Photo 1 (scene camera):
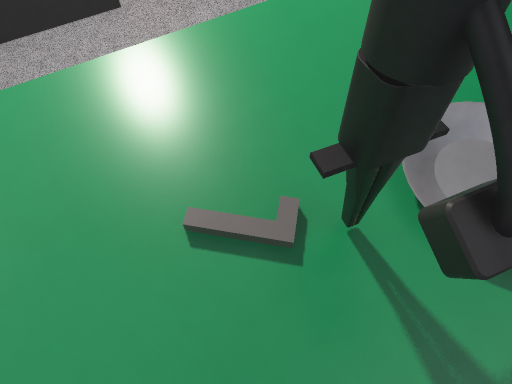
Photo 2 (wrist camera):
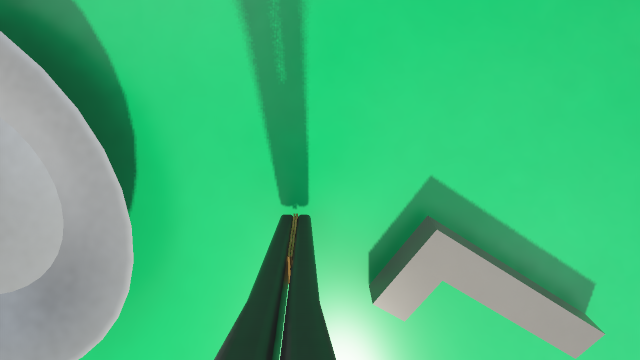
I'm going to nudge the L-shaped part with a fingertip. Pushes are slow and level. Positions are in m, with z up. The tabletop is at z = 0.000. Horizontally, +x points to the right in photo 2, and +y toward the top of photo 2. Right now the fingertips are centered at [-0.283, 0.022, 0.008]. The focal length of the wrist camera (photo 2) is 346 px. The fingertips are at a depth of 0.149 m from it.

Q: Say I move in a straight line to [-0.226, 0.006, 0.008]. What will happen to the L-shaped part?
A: It slides along with almost no turn.

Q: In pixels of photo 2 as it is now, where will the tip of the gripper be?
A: [424, 256]

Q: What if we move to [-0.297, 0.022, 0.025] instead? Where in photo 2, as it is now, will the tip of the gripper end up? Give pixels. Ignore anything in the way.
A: [258, 246]

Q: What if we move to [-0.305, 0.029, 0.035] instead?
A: [228, 244]

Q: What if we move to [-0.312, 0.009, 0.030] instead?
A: [218, 281]
